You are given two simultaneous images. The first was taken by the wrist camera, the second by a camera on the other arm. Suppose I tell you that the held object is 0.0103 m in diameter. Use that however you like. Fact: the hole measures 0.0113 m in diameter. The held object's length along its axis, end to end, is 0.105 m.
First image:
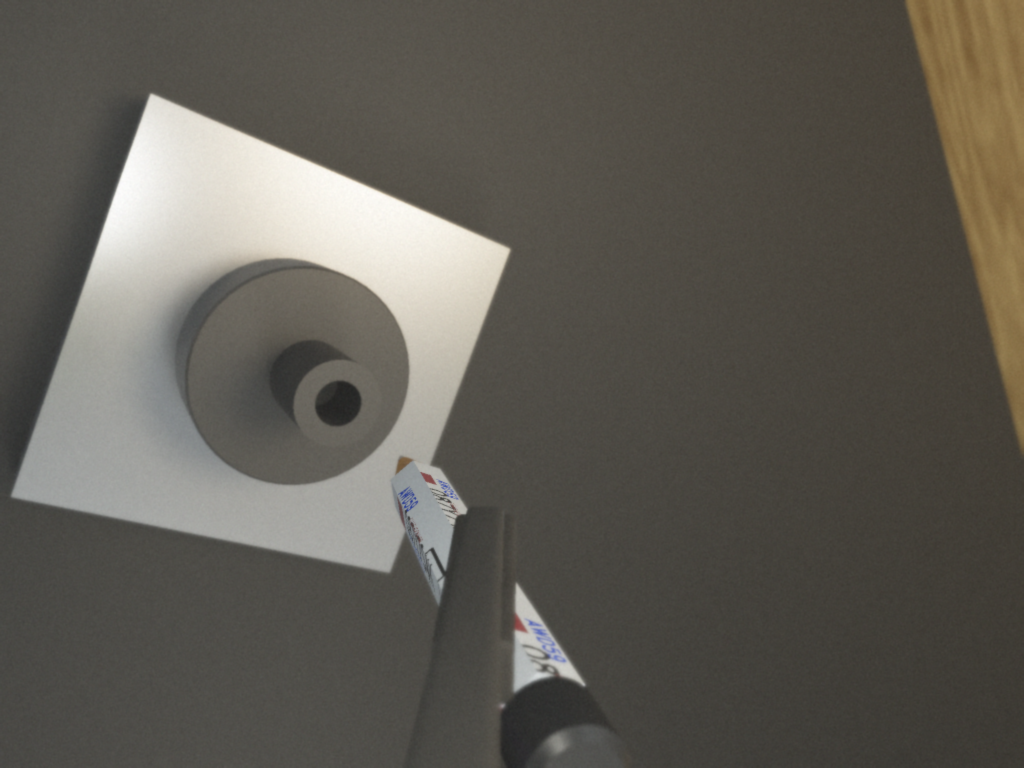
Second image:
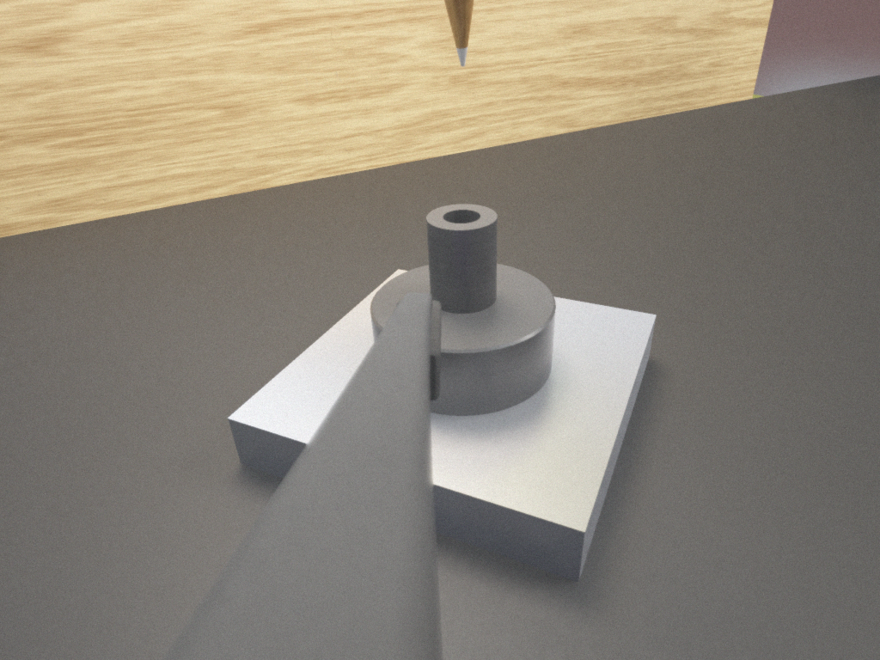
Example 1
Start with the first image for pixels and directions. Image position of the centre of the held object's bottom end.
(401, 457)
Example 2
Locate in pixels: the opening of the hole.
(338, 403)
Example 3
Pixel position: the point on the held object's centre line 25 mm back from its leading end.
(423, 497)
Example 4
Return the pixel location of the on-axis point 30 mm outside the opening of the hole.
(377, 437)
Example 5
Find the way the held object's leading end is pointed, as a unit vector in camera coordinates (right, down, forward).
[-0.27, -0.19, 0.94]
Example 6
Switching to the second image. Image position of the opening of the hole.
(461, 216)
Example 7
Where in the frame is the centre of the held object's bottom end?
(463, 65)
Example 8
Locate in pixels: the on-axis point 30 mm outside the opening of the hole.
(459, 112)
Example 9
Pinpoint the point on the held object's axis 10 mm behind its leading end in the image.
(460, 25)
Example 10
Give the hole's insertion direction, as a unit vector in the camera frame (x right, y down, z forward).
[0.04, 0.85, 0.53]
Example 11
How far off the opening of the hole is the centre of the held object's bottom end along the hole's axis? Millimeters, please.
42 mm
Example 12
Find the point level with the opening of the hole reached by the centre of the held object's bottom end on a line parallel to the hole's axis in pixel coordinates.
(465, 214)
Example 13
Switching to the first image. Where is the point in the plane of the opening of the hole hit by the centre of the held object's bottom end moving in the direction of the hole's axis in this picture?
(343, 407)
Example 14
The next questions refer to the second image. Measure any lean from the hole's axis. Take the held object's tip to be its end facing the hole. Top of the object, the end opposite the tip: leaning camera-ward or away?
Camera-ward
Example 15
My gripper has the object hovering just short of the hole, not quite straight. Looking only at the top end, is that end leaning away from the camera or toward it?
Toward the camera.
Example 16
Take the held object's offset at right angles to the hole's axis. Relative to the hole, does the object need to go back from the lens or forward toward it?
Forward toward the lens, 1 mm.
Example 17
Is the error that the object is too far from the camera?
Yes
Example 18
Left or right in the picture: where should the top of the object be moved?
Right
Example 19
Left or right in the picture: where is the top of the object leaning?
Left
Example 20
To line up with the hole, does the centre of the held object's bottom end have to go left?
Yes
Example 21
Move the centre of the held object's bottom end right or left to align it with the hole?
Left
